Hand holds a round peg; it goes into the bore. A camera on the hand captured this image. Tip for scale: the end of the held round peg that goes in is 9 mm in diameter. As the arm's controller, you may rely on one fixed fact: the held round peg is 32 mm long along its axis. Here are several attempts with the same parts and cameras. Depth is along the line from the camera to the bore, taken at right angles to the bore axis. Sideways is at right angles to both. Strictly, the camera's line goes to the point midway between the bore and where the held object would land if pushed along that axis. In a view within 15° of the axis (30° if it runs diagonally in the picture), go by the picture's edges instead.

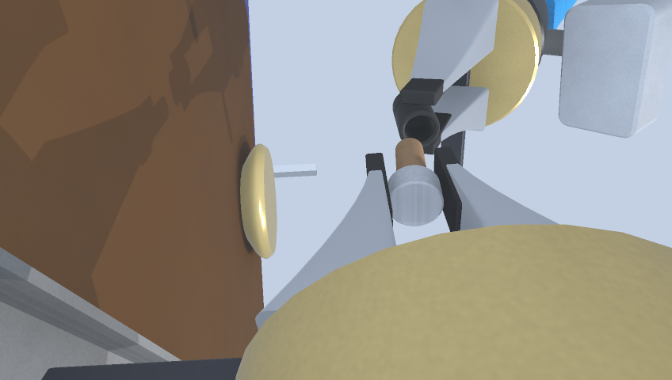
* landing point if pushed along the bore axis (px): [405, 136]
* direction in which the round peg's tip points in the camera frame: [0.09, -0.56, 0.82]

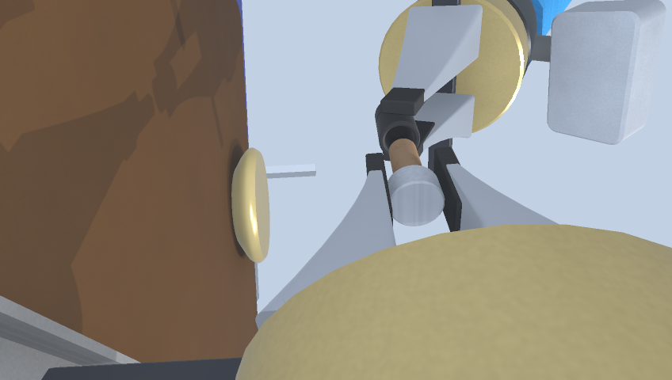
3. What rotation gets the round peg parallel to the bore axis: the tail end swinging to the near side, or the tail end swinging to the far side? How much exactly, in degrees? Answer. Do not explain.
0°
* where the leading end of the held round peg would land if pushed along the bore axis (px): [399, 140]
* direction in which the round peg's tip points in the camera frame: [0.01, -0.55, 0.83]

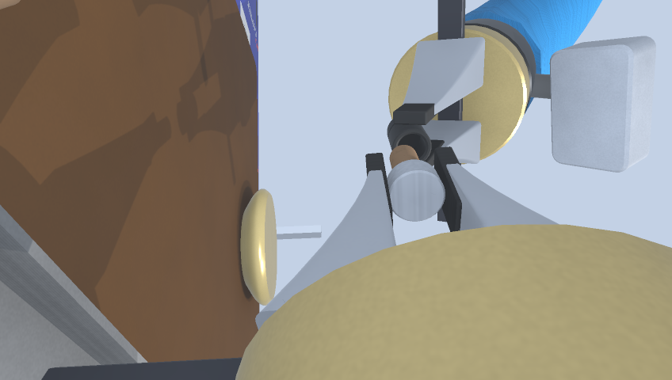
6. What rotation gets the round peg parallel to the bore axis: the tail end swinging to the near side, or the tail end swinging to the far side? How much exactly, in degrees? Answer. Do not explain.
0°
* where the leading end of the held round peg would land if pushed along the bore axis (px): [399, 146]
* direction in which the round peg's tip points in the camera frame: [0.03, -0.41, 0.91]

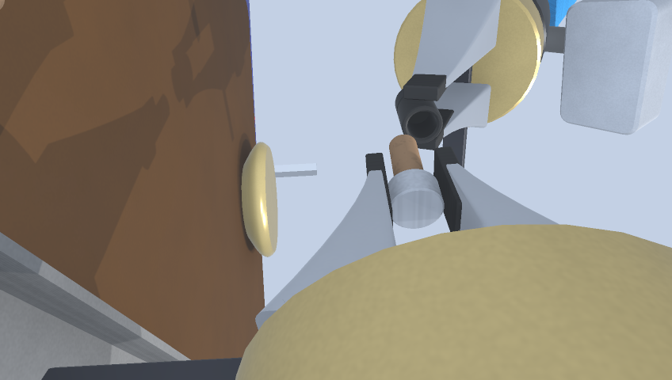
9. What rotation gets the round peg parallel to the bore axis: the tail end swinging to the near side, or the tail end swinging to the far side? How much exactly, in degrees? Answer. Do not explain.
near side, 6°
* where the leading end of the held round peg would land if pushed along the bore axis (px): [398, 130]
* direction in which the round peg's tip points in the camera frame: [0.01, -0.64, 0.77]

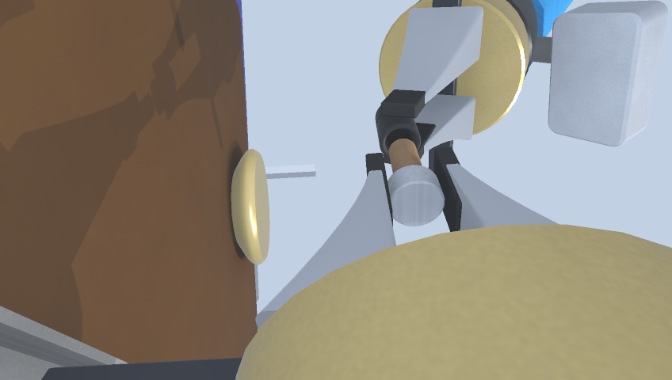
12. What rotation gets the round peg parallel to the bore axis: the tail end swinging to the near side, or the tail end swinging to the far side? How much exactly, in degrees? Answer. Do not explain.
0°
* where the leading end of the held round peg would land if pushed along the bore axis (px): [400, 142]
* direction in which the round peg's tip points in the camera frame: [0.01, -0.55, 0.83]

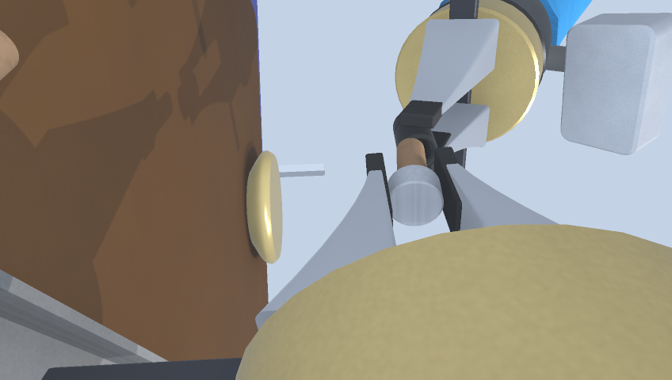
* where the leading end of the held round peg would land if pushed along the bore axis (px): [407, 136]
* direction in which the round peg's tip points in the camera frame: [0.11, -0.56, 0.82]
